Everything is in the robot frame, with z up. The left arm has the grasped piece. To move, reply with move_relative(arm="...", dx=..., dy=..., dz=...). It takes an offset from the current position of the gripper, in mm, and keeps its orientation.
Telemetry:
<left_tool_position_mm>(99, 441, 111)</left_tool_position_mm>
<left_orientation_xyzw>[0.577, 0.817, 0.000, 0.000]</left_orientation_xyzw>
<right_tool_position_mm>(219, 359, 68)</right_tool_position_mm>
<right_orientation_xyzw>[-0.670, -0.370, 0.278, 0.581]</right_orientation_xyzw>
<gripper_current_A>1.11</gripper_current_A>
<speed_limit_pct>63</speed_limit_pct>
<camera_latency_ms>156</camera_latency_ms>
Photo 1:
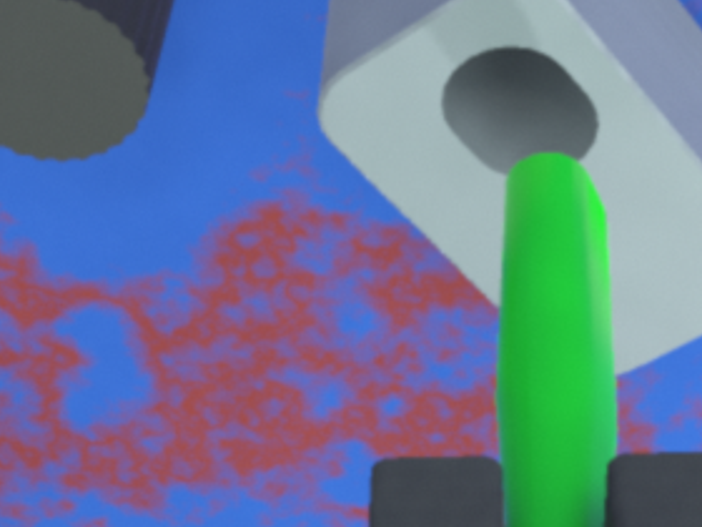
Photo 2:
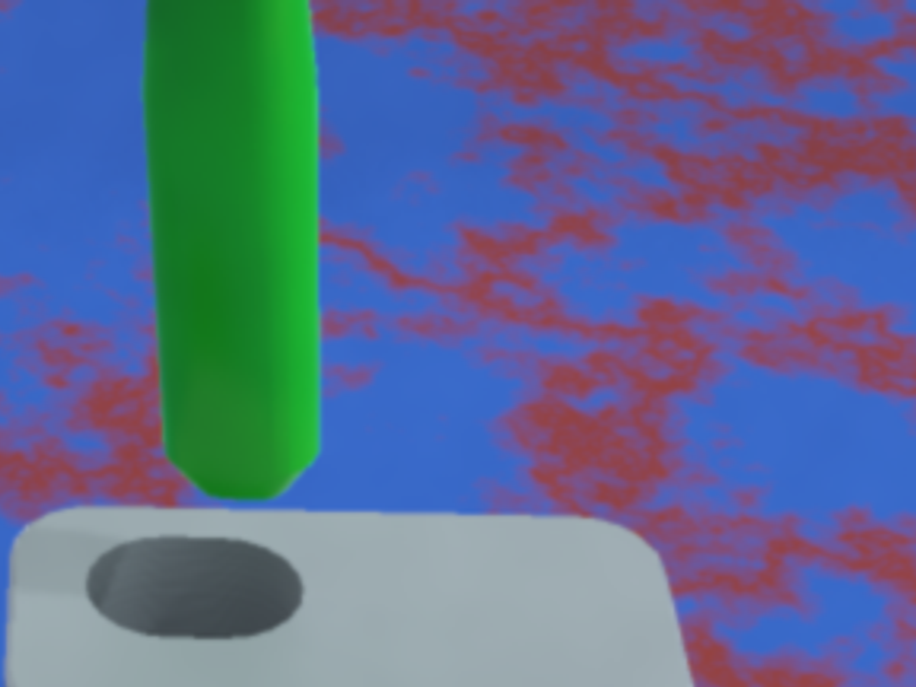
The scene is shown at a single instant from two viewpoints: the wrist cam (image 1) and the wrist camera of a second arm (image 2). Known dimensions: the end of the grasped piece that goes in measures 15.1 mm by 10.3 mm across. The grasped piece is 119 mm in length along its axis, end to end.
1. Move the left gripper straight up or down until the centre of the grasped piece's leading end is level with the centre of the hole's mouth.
move_relative(arm="left", dx=0, dy=0, dz=-11)
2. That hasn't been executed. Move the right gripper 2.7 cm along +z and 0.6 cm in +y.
move_relative(arm="right", dx=0, dy=6, dz=27)
